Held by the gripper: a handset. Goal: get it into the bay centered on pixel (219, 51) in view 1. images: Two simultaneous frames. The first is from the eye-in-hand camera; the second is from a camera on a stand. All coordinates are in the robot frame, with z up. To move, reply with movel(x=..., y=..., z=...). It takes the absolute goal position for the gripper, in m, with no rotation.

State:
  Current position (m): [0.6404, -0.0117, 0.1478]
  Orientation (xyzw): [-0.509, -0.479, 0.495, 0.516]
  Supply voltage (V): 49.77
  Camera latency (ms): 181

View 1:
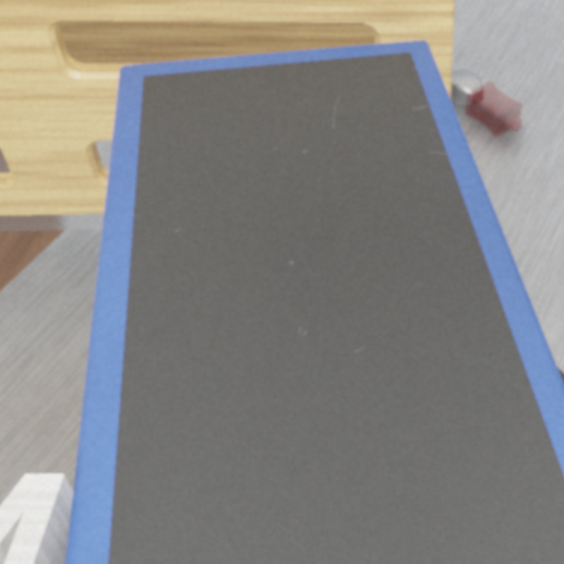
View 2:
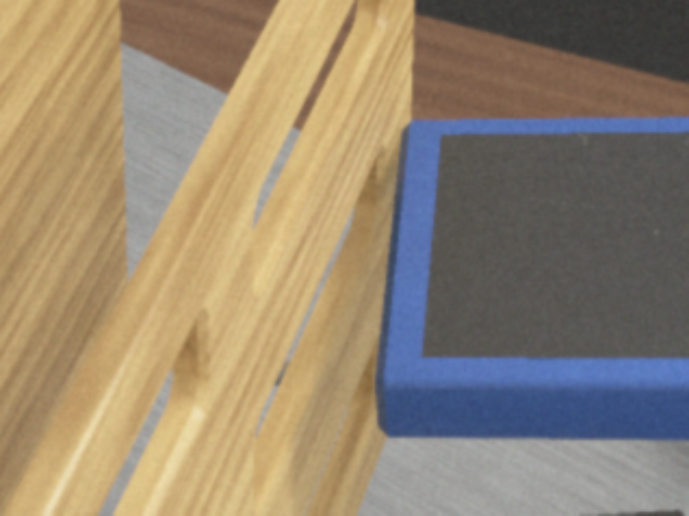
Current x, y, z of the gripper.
[0.6404, -0.0117, 0.1478]
